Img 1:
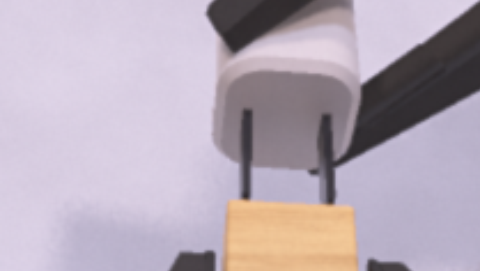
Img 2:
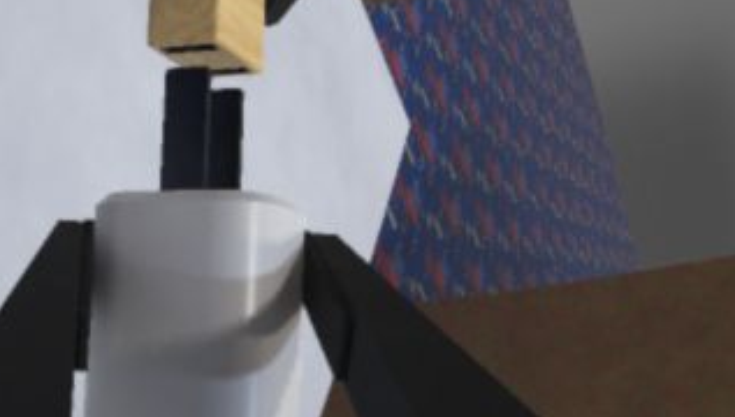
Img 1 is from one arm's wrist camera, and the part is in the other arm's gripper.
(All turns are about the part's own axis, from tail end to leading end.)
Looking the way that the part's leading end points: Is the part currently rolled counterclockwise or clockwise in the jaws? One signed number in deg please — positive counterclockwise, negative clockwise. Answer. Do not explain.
29
